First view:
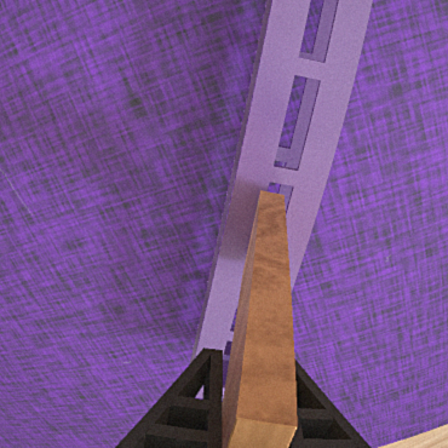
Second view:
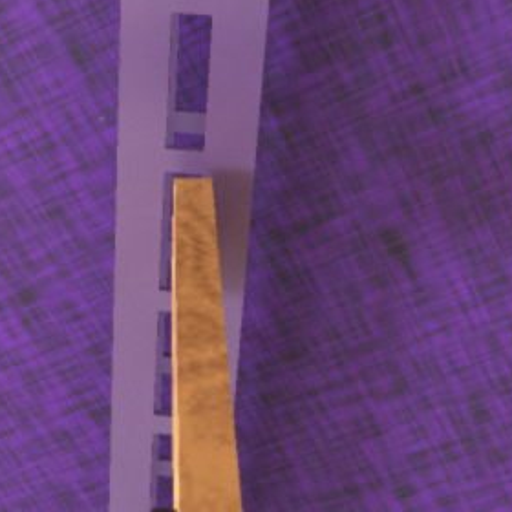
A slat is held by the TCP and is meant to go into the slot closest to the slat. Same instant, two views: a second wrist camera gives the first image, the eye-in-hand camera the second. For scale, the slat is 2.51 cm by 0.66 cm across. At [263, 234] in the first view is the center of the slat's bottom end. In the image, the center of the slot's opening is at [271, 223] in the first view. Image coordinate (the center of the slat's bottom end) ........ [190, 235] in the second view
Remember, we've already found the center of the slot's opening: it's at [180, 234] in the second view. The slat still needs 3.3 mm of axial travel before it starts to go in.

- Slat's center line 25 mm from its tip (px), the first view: [260, 275]
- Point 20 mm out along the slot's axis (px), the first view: [277, 262]
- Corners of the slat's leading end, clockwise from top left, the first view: [260, 190], [284, 194], [265, 274], [243, 270]
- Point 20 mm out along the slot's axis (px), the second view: [169, 297]
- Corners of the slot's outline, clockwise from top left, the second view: [164, 171], [202, 174], [195, 293], [159, 290]
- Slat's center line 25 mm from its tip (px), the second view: [195, 335]
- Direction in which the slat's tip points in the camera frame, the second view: [-0.04, -0.44, 0.90]
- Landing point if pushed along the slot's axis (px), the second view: [192, 226]
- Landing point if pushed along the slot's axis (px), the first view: [262, 228]
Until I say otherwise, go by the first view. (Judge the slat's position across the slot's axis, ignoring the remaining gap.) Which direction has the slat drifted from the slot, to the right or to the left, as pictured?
It has drifted to the left.
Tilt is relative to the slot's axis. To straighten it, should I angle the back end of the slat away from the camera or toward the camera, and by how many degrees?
Away from the camera, 8 degrees
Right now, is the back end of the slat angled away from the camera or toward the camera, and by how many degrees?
Toward the camera, 8 degrees
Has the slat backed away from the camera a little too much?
Yes
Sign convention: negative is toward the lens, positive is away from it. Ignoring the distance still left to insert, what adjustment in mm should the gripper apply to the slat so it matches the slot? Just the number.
-1
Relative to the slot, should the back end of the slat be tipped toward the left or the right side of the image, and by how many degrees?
Toward the right side, 4 degrees
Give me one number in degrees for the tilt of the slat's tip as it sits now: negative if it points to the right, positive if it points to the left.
-4°
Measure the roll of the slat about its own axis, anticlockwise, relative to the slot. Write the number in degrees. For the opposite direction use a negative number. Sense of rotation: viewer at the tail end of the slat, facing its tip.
+1
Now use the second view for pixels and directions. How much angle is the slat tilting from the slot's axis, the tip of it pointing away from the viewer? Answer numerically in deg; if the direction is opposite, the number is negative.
-6
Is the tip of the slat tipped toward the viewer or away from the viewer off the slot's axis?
Toward
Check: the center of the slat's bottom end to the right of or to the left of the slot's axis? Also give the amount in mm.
2 mm right
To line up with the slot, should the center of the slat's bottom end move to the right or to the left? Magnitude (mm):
2 mm left
